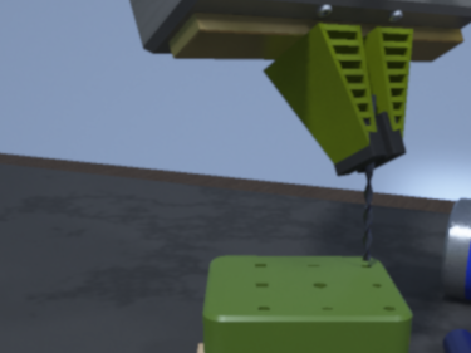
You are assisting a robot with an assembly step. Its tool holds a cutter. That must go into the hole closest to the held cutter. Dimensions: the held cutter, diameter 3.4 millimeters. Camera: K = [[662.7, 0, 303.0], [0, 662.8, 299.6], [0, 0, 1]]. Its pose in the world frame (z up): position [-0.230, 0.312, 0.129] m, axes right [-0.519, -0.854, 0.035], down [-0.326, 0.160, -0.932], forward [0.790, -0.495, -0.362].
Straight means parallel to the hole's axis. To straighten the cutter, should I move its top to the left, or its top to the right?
Top to the right
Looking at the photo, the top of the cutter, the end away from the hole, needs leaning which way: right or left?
right
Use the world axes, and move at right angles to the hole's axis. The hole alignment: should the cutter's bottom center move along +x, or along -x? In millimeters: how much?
1.8 mm +x
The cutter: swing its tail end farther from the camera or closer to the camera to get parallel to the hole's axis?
closer
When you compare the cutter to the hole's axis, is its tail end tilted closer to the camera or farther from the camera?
farther
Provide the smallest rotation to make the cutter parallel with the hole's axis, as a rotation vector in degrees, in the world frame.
[0, -4, 0]
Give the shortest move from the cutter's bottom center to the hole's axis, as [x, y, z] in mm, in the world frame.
[1.8, -1.5, 0.0]
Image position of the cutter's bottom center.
[366, 260]
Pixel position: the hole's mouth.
[366, 265]
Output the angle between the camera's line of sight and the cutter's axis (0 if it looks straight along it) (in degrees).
76
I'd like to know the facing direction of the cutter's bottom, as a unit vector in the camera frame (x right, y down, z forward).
[0.00, 0.95, 0.30]
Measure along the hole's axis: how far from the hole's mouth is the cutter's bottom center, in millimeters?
2.9 mm
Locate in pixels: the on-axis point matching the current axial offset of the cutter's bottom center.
[366, 258]
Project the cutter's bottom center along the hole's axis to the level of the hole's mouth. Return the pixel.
[365, 267]
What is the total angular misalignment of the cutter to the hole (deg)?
4
